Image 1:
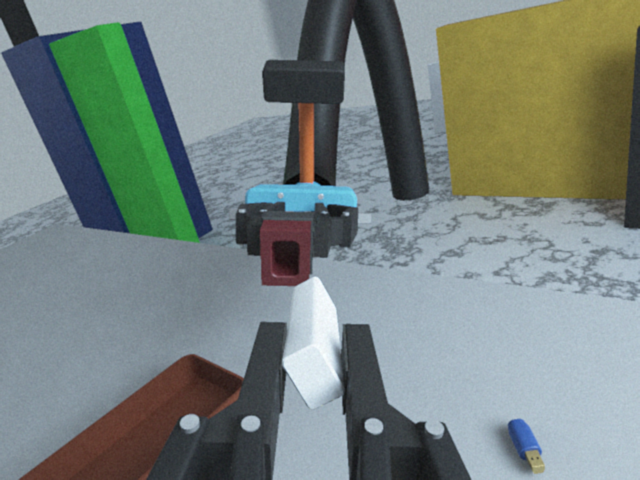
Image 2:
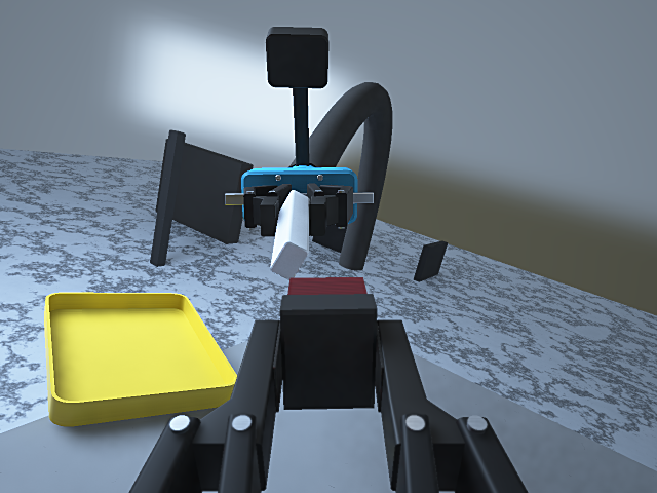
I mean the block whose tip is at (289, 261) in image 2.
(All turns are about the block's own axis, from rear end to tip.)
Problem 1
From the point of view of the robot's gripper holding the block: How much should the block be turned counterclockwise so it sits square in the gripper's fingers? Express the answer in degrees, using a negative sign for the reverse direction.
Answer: -30

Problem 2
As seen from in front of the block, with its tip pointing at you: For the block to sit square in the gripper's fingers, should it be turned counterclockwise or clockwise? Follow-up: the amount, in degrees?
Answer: Counterclockwise, 30°
